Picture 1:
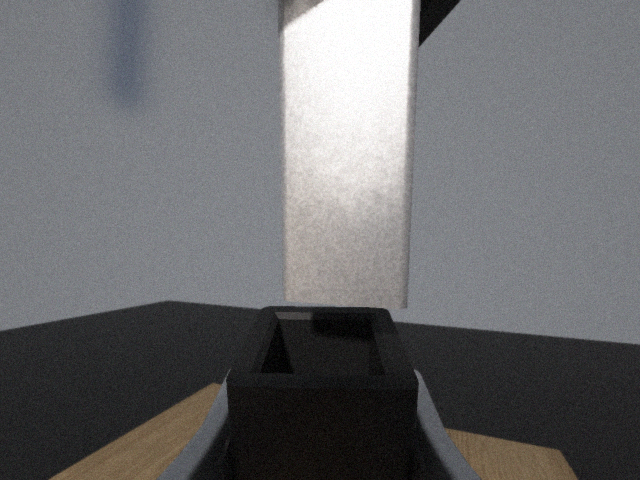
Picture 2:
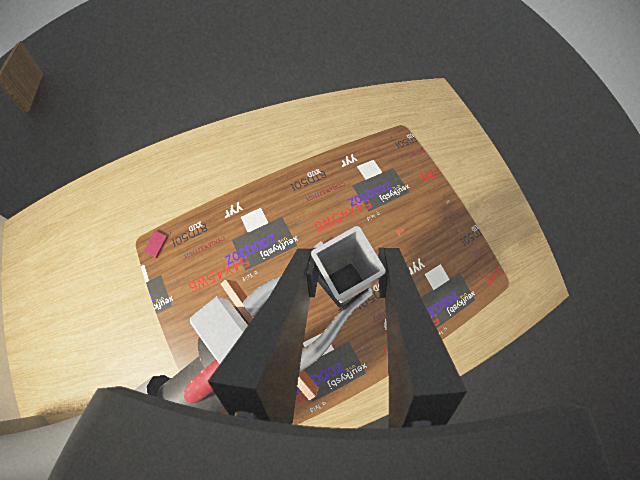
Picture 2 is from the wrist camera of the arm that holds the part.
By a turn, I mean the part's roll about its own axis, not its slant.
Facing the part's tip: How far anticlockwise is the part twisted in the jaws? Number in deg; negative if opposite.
-30
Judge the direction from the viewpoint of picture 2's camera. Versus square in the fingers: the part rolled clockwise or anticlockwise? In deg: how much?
anticlockwise, 30 deg
